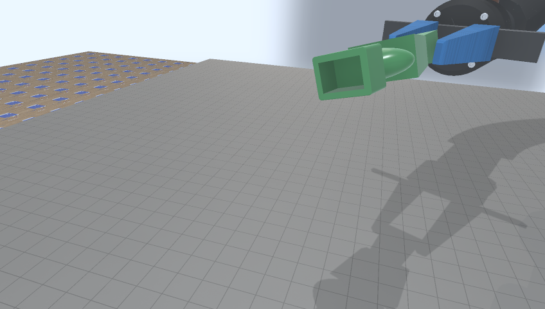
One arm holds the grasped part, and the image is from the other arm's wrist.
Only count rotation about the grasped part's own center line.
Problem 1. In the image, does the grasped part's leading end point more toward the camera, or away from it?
toward
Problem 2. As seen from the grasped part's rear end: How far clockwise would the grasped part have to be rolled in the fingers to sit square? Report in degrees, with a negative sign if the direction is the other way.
-17
